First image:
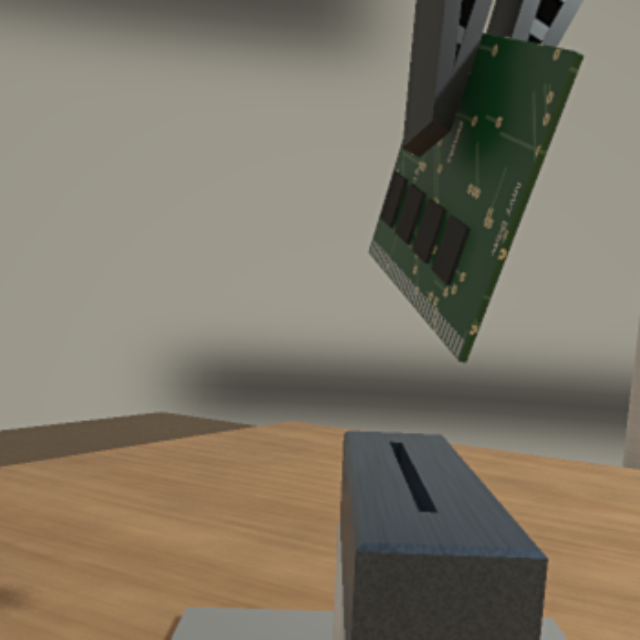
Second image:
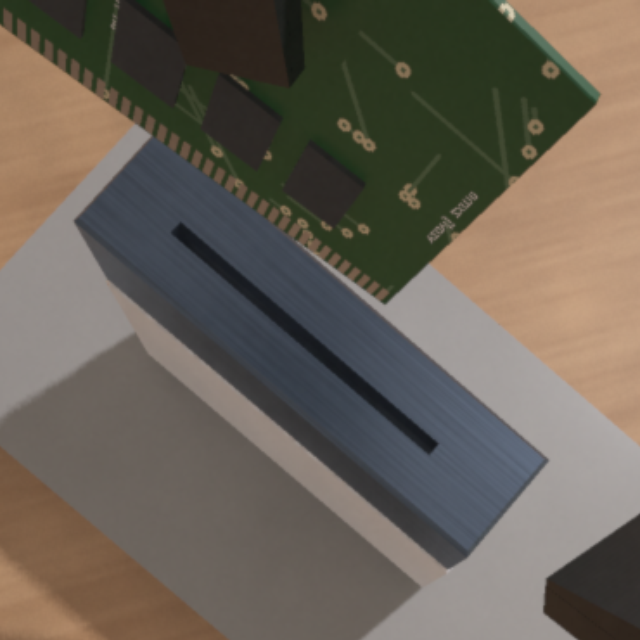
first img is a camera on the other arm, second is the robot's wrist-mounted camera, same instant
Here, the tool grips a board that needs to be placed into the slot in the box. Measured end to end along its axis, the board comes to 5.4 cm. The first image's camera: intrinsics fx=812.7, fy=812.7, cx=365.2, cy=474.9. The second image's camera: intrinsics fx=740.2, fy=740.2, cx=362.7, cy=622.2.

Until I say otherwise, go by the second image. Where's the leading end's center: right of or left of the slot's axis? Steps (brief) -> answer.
Leading end at (212, 175), slot at (305, 339)
Gap along the axis ≈ 35.2 mm
Pushed straight in, it lands at (236, 281)
Its miss has a component of 59.1 px left
Scale that way ≈ 4.76 px/mm
Offset = 59.1 / 4.76 = 12.4 mm
So: Left
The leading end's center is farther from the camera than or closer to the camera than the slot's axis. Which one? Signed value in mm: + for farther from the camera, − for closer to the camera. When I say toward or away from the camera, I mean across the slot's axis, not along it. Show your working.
The second image: leading end at (212, 175), slot at (305, 339)
The first image: leading end at (409, 299), slot at (408, 470)
Let g be the gap along the axis, d the offset away from the second image's camera, and s the offset to the right in the second image
s ≈ -12.4 mm
In the second image it looks 25.3 mm out along the axis: 0.39 g + 0.92 d + 0.09 s = 25.3
In the first image it looks 38.1 mm out along the axis: 0.98 g + 0.16 d - 0.11 s = 38.1
Solving: g = 35.2 mm, d = 13.8 mm
So: 13.8
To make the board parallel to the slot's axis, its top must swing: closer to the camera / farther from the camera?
Farther
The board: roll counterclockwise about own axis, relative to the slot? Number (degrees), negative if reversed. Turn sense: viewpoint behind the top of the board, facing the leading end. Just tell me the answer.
15
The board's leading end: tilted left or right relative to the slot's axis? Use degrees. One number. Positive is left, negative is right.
21
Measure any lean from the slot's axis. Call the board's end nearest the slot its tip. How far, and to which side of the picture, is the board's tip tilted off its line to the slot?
21° to the left
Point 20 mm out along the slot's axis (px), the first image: (414, 374)
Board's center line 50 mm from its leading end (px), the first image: (490, 60)
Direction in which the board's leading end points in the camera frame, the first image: [-0.29, 0.84, 0.45]
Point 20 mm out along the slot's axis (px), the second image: (303, 293)
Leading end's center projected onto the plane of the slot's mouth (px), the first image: (400, 454)
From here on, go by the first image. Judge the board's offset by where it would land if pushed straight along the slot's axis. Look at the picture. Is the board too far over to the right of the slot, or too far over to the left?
left
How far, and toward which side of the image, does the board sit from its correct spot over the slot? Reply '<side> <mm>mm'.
left 2.1mm
